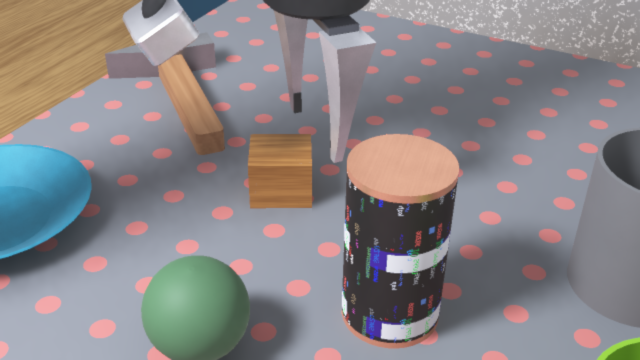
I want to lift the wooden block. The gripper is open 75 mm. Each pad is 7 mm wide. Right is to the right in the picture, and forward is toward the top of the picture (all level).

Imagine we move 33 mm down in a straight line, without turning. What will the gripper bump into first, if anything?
Nothing
